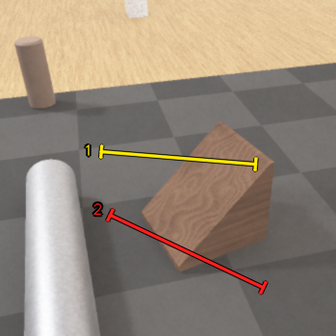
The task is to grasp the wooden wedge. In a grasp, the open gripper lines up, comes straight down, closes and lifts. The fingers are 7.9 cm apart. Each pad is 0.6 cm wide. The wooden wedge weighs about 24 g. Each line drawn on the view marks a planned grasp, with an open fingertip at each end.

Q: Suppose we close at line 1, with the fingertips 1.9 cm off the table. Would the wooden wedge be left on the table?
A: Yes.
